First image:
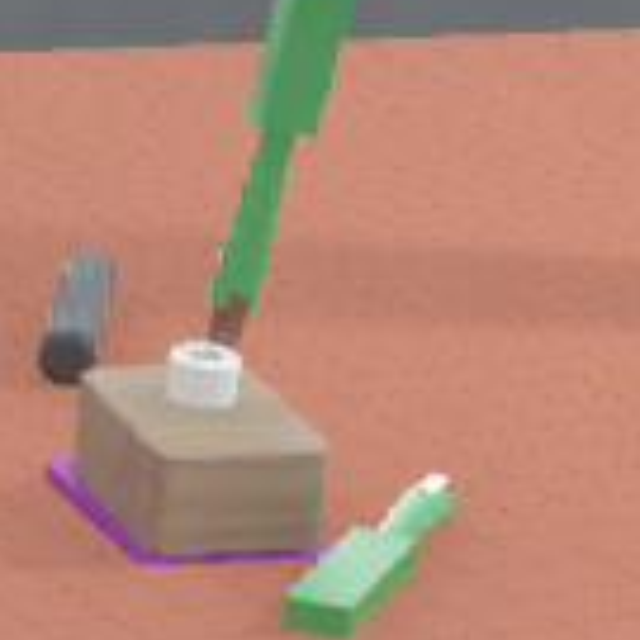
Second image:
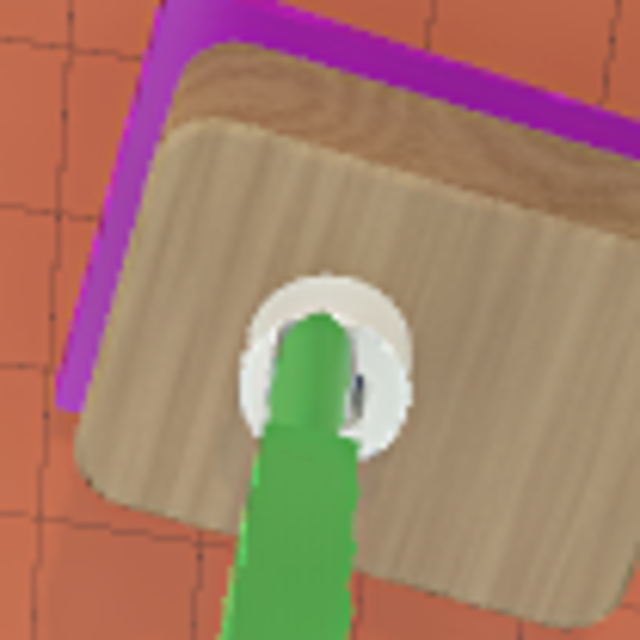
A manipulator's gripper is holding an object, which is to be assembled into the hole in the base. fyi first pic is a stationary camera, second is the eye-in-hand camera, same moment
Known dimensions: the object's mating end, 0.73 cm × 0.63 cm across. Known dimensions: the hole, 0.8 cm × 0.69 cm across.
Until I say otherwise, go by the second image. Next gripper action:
Swing the object's tail end 10 deg away from the viewer, pivoting on its leading end. Roll it 5 deg clockwise, as seen from its tail end. Move the object 1 mm to the right and 4 mm away from the viewer. Then push it straight in.
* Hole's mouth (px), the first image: (205, 355)
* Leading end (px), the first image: (221, 342)
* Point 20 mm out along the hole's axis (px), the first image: (216, 253)
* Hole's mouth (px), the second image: (323, 394)
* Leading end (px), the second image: (313, 354)
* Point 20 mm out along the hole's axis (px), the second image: (307, 513)
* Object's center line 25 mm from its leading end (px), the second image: (301, 449)
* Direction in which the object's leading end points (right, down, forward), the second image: [0.01, -0.31, 0.95]
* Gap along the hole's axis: 2 mm
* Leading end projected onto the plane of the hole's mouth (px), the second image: (315, 344)
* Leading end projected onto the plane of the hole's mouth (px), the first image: (220, 351)
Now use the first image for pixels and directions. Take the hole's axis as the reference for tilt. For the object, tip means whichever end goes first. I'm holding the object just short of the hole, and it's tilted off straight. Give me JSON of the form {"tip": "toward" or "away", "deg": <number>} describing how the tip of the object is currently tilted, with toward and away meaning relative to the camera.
{"tip": "toward", "deg": 5}
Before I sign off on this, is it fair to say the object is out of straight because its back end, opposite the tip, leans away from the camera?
Yes
